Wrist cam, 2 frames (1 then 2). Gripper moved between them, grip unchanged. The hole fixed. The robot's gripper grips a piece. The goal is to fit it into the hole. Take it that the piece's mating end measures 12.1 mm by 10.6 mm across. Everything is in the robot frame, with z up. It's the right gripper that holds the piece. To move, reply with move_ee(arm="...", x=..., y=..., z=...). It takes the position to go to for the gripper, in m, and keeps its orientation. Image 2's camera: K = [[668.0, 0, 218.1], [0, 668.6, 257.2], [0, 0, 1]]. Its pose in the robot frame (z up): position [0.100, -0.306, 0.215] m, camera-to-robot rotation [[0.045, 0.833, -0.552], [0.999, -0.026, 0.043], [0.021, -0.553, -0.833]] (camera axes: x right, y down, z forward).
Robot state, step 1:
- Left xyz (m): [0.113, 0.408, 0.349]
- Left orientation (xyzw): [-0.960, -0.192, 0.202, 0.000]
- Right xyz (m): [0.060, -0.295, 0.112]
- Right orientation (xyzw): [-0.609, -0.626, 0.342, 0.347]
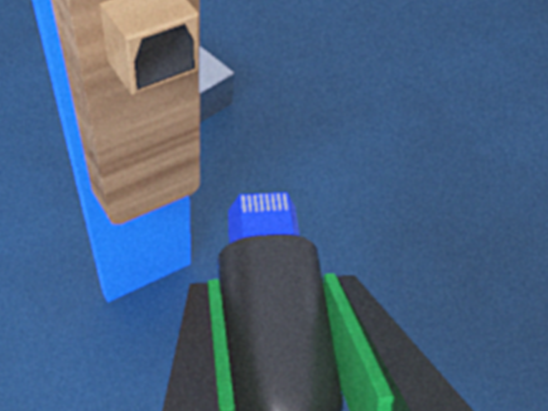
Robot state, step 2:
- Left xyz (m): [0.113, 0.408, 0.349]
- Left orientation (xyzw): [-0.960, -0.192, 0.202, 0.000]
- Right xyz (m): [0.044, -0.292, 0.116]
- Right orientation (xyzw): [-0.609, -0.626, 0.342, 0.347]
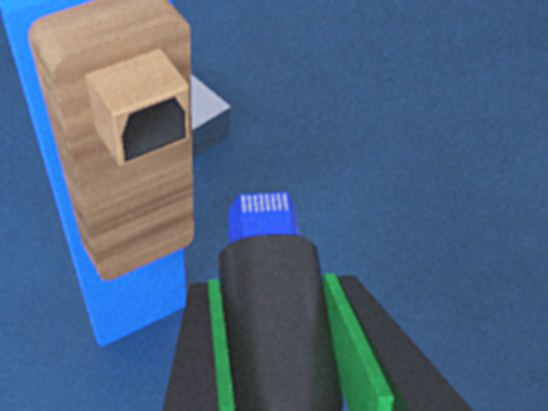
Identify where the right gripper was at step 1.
[0.060, -0.295, 0.112]
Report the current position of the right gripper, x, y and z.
[0.044, -0.292, 0.116]
